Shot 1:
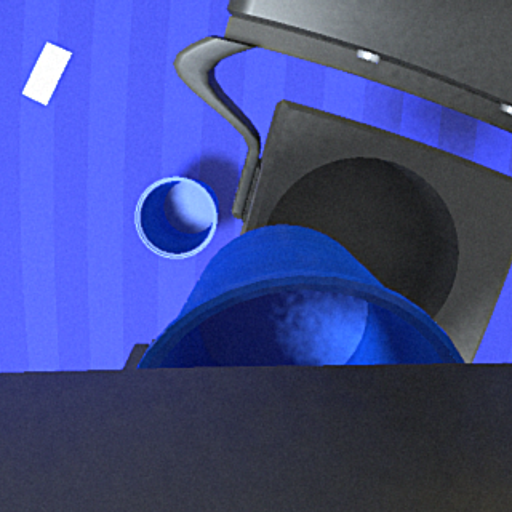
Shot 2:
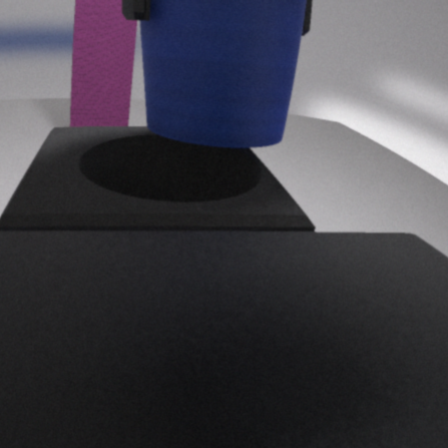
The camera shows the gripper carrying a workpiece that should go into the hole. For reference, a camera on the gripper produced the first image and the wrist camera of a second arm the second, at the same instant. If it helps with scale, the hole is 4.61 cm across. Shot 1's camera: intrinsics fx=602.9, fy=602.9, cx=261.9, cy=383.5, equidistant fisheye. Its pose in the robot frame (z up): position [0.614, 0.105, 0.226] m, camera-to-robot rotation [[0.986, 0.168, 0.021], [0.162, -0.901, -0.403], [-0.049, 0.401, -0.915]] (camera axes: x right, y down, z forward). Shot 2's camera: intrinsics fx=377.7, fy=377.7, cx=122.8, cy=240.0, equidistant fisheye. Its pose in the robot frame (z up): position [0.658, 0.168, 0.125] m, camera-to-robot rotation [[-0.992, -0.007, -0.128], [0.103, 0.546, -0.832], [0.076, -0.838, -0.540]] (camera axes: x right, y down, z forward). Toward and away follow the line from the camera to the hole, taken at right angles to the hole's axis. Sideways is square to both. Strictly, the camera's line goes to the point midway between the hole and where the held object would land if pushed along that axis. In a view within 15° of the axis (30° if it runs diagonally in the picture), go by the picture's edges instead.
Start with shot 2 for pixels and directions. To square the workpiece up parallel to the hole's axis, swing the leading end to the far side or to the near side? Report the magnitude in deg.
2° to the far side
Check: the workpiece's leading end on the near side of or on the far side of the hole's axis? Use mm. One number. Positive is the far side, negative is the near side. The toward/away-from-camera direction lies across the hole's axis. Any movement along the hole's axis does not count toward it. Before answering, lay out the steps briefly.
Shot 2: leading end at (215, 127), hole at (170, 160)
Shot 1: leading end at (282, 312), hole at (362, 258)
Let g be the gap along the axis, d the offset away from shot 2's camera, and s the offset to the right in shot 2
s ≈ 11.2 mm
In shot 2 it looks 10.6 mm out along the axis: 0.94 g + 0.35 d - 0.02 s = 10.6
In shot 1 it looks -21.1 mm across the axis (right is positive): -0.92 d - 0.39 s = -21.1
Solving: g = 4.7 mm, d = 18.2 mm
Final answer: 18.2
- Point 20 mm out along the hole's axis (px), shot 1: (380, 281)
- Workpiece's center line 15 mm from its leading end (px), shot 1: (286, 338)
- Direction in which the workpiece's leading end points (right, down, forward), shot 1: [-0.02, -0.45, 0.89]
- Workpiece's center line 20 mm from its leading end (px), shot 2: (219, 59)
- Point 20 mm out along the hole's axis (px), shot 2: (174, 82)
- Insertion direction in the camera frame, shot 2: [0.00, 0.84, 0.54]
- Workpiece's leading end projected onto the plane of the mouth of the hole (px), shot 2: (213, 143)
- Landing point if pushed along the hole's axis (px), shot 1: (281, 306)
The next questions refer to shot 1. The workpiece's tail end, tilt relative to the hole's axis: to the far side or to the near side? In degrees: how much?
2° to the far side
